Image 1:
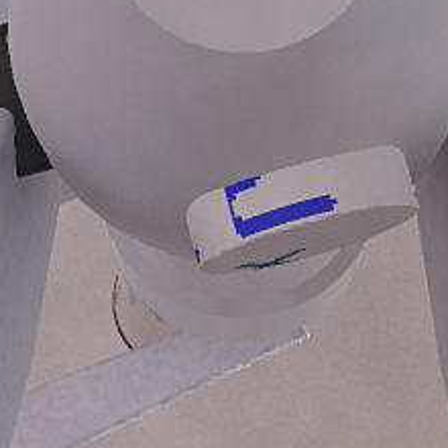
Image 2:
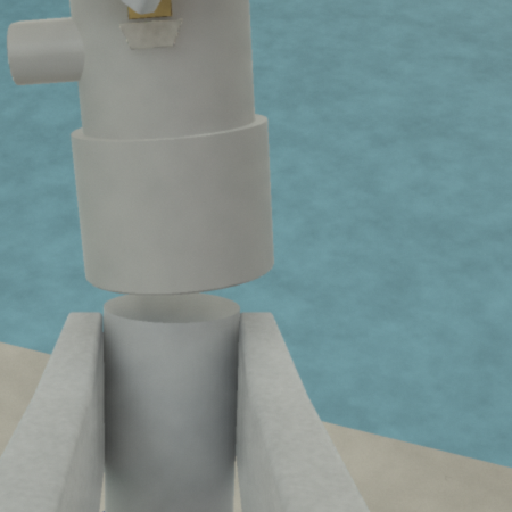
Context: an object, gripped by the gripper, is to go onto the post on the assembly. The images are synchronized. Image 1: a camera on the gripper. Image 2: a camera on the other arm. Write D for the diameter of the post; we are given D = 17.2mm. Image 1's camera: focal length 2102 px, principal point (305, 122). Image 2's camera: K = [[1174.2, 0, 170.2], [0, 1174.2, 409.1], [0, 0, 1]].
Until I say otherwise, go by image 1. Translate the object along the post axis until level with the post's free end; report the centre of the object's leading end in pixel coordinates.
(235, 220)
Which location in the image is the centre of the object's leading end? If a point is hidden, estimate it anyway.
(239, 214)
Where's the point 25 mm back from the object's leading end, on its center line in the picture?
(240, 157)
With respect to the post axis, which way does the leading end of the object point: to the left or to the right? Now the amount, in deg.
4.0 degrees right
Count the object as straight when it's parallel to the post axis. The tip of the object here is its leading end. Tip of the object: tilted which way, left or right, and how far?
4.0° to the right
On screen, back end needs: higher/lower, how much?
Lower, 3.9°
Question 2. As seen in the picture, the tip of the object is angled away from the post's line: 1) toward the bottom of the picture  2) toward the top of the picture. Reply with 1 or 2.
1
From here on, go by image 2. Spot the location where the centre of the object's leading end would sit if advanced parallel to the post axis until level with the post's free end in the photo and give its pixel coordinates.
(179, 311)
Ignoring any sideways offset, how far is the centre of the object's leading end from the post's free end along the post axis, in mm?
5 mm
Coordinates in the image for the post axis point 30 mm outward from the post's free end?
(175, 58)
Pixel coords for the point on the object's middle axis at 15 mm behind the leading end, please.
(170, 146)
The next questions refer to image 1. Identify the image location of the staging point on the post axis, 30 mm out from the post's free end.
(288, 158)
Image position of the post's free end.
(257, 201)
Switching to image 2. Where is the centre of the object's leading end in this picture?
(179, 270)
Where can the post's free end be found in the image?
(171, 306)
